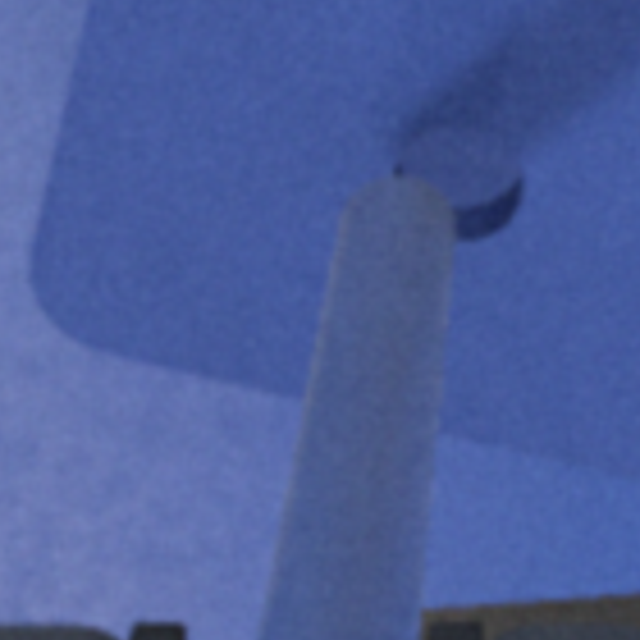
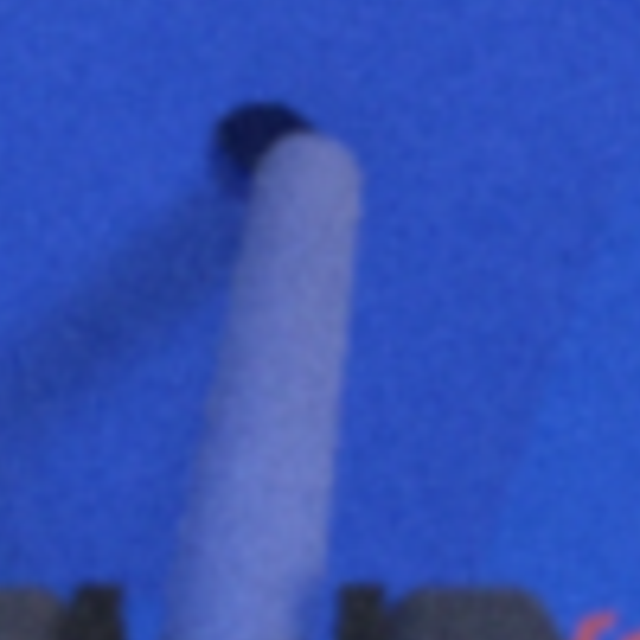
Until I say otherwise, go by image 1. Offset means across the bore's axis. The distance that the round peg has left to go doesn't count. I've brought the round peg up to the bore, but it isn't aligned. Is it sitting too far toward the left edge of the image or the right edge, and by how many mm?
The left edge, 3 mm
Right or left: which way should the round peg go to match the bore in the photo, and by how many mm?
Right, 3 mm
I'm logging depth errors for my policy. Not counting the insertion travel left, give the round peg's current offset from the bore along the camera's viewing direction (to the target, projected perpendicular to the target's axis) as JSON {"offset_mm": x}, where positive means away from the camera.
{"offset_mm": 1}
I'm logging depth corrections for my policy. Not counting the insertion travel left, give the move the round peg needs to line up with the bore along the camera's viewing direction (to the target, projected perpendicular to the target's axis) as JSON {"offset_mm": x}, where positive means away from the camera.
{"offset_mm": -1}
